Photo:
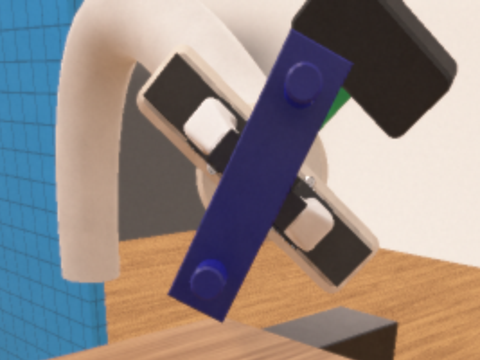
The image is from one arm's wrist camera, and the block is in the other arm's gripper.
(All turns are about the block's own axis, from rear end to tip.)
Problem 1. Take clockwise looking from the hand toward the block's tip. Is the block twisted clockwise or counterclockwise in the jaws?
clockwise
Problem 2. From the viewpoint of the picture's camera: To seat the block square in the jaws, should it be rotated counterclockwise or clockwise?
clockwise
